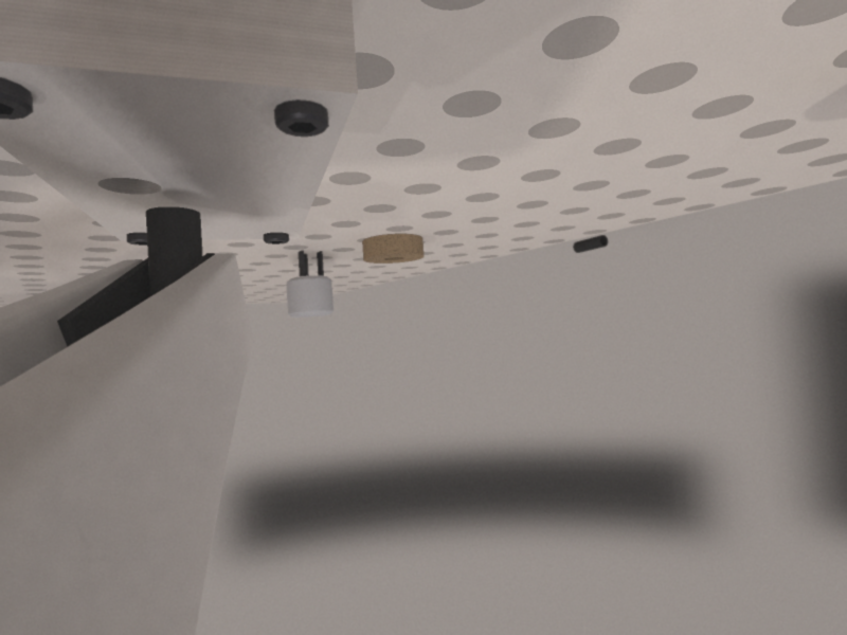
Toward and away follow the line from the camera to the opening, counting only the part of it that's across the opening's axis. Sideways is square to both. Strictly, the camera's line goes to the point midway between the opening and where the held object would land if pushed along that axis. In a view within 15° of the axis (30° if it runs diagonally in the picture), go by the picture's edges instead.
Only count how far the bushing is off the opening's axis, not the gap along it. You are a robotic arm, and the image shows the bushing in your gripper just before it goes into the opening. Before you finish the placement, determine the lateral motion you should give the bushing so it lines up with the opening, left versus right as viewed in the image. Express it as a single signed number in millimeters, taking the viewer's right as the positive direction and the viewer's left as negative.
-6.0 mm
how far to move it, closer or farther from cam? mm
closer, 3.0 mm
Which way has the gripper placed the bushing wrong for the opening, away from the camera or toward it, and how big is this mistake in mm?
Away from the camera, 3.0 mm.
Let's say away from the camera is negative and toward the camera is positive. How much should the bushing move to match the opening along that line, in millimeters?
+3.0 mm
